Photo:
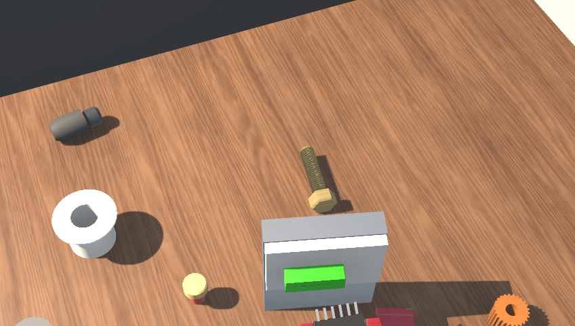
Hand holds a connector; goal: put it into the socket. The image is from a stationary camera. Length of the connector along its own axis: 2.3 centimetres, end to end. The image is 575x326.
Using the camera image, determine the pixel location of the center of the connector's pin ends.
x=335, y=305
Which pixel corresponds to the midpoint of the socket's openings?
x=315, y=285
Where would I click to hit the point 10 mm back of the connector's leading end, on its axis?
x=338, y=321
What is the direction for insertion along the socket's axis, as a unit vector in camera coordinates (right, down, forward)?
[-0.09, -0.80, 0.59]
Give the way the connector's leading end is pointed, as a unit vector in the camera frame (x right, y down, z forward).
[-0.17, -0.98, 0.08]
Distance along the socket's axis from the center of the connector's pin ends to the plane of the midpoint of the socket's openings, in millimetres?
10.9 mm
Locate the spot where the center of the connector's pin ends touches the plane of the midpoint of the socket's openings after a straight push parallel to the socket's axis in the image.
x=333, y=290
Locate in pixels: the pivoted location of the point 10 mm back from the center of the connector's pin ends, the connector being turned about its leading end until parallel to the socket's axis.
x=337, y=320
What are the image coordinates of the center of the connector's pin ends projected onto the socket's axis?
x=317, y=301
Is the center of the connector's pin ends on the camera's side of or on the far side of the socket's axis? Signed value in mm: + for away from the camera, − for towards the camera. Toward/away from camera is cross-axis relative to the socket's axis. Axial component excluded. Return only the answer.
9.5
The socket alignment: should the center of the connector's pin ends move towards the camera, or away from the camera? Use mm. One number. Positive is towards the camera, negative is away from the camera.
9.5
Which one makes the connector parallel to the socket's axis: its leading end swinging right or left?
Right
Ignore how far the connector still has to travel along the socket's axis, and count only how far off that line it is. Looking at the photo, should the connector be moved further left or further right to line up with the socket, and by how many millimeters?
Further left, 11.2 mm
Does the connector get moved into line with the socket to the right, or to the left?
left
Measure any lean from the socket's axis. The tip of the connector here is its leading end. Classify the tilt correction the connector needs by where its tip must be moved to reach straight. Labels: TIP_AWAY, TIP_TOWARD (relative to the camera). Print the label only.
TIP_AWAY
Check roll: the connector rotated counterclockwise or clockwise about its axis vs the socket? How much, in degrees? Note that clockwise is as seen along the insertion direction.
0.0 degrees
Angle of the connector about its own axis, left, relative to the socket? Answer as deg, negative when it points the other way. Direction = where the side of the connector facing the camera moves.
0.0
